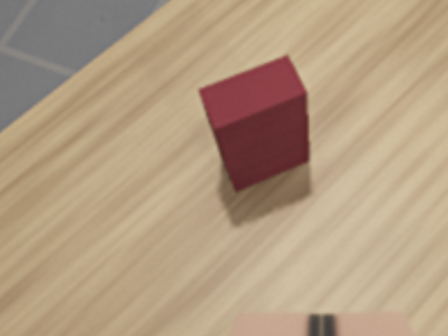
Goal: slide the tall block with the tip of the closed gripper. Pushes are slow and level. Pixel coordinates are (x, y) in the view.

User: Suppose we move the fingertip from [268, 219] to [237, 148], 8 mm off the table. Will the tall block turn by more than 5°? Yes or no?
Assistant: Yes
